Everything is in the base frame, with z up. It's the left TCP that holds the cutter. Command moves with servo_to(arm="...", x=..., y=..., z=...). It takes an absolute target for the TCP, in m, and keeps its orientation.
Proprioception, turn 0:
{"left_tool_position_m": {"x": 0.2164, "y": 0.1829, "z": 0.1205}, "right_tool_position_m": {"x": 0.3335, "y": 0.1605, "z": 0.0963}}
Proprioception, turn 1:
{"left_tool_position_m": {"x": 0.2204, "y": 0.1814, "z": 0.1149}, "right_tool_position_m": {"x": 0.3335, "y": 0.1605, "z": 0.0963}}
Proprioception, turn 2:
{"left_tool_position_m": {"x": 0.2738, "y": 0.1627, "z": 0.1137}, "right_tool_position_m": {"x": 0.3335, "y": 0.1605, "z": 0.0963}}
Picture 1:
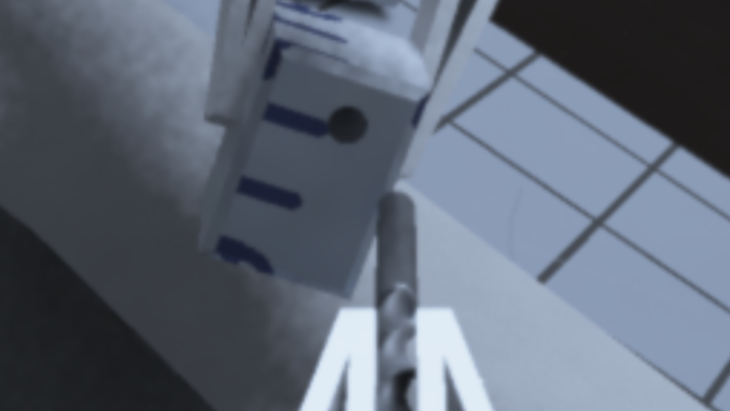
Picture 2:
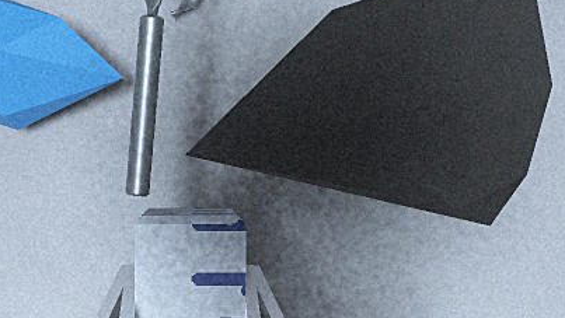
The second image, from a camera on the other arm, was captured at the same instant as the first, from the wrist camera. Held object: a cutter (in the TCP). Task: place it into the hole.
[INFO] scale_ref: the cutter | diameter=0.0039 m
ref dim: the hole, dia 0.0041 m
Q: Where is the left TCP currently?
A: {"x": 0.2738, "y": 0.1627, "z": 0.1137}
